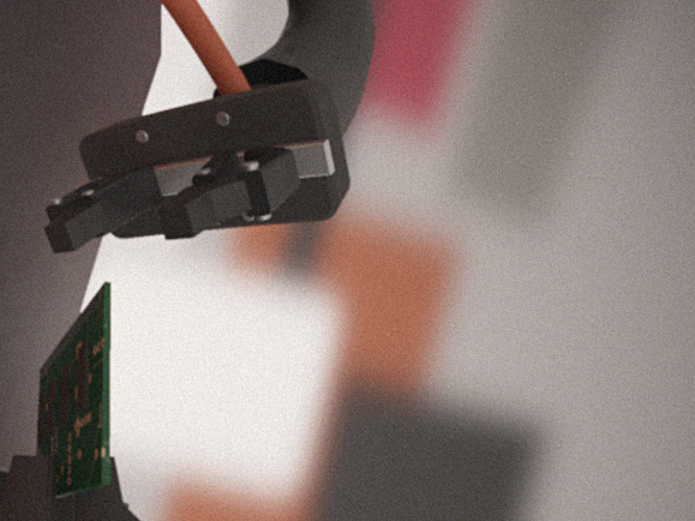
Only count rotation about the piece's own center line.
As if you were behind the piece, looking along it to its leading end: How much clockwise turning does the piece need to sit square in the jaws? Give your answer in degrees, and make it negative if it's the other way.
-20.0

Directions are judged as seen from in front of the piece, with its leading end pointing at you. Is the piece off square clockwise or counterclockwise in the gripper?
counterclockwise

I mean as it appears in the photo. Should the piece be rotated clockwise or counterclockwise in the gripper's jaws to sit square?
counterclockwise
